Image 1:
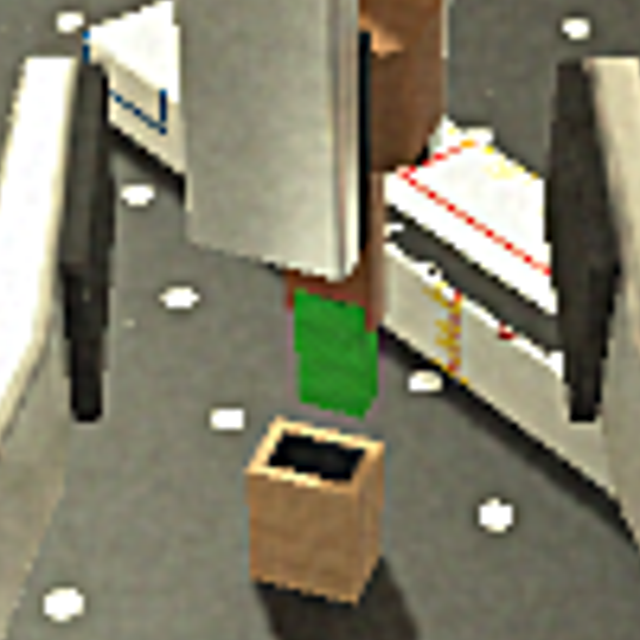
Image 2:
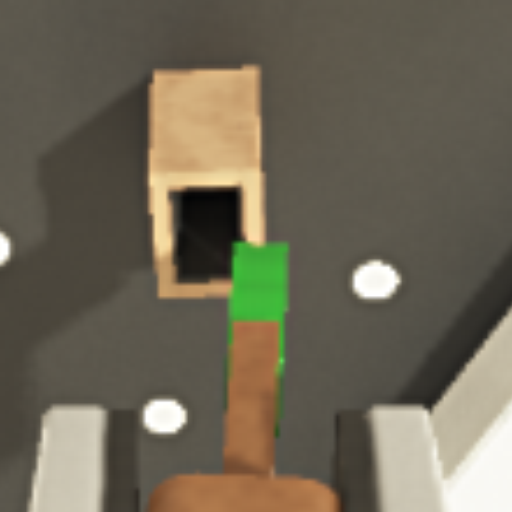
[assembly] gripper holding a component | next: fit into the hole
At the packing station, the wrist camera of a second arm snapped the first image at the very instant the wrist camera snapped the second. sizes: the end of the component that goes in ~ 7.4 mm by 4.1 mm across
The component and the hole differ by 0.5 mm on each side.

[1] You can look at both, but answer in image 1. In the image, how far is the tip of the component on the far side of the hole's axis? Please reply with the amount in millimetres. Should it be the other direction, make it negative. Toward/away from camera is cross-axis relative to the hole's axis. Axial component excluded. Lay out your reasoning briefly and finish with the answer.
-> Image 1: leading end at x=338, y=398, hole at x=315, y=457
Image 2: leading end at x=260, y=280, hole at x=208, y=235
Let g be the gap along the axis, d the offset away from image 1's camera, and s the offset to the right in image 1
s ≈ 2.4 mm
In image 1 it looks 6.0 mm out along the axis: 0.75 g + 0.66 d = 6.0
In image 2 it looks 4.1 mm across the axis (right is positive): 0.92 d + 0.38 s = 4.1
Solving: g = 5.0 mm, d = 3.5 mm
Answer: 3.5
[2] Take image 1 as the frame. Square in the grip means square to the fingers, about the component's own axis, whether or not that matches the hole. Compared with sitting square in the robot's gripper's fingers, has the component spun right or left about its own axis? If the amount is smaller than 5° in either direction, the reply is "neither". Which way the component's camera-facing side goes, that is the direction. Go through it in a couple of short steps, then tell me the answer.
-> Across its leading end, its midline runs from x=305, y=390 to x=371, y=407
Square in the fingers, that would run from x=305, y=390 to x=371, y=407
So it's rolled about 0°
Answer: neither
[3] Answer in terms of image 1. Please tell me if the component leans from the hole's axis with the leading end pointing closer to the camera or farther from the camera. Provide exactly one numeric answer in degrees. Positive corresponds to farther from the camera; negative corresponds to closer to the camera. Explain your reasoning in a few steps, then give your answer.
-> If it were straight, the component would be seen about 50° from end-on
It's seen about 48° from end-on
Its tail end leans 50 - 48 = 2° closer to the camera, so its leading end points farther from the camera
Answer: 2
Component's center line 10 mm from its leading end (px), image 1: x=336, y=325
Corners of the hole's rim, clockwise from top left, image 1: x=286, y=432, x=362, y=450, x=346, y=481, x=268, y=463
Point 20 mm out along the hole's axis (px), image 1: x=314, y=304
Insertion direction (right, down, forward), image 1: [0.02, 0.82, 0.57]
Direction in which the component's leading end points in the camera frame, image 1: [0.04, 0.80, 0.60]
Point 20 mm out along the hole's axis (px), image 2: x=207, y=389
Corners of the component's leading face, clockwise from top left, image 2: x=235, y=240, x=287, y=242, x=284, y=319, x=233, y=317
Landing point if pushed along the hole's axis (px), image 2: x=259, y=244
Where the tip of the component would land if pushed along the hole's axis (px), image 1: x=338, y=435
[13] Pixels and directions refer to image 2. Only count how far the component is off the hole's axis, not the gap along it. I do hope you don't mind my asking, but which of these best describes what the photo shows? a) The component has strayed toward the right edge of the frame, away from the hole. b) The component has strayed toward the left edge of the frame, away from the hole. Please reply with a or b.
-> a
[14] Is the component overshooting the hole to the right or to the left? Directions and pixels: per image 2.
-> right
